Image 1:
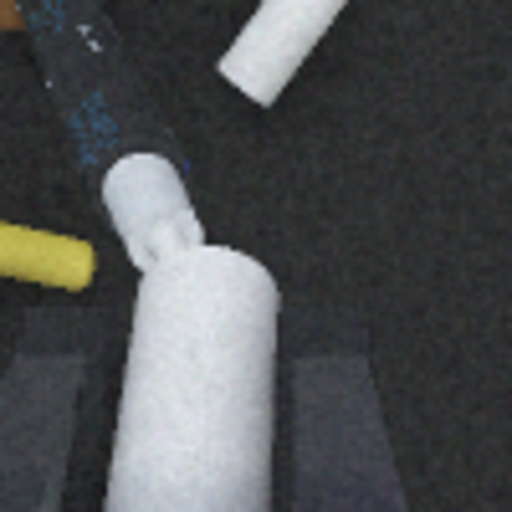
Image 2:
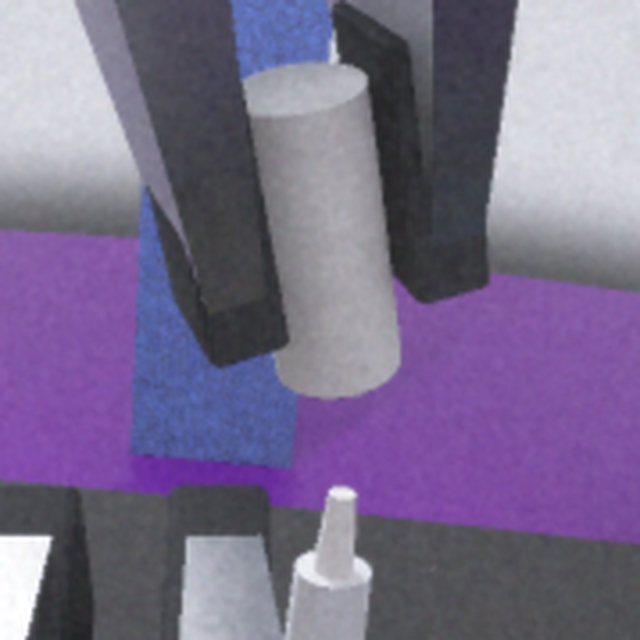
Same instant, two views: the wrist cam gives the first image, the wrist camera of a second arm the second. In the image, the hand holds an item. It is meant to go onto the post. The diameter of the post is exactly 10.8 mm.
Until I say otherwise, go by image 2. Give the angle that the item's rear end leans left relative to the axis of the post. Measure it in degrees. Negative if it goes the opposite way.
+12
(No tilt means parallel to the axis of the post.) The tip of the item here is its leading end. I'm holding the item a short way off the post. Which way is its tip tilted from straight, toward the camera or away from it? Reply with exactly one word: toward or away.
away
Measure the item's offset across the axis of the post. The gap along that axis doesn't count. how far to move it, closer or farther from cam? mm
closer, 5.3 mm
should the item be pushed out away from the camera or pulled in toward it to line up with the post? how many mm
pulled in toward the camera, 5.3 mm
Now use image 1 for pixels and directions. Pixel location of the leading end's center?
[209, 300]
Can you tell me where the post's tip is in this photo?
[183, 281]
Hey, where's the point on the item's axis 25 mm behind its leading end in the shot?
[193, 474]
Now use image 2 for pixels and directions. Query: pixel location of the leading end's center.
[339, 363]
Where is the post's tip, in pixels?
[342, 493]
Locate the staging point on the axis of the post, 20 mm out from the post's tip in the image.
[360, 339]
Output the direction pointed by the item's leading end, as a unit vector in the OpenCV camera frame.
[0.17, 0.70, 0.69]
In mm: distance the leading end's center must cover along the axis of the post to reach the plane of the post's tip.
15.0 mm
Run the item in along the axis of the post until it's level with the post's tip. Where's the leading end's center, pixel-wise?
[326, 473]
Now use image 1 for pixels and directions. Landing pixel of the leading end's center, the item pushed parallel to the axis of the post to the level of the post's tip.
[179, 238]
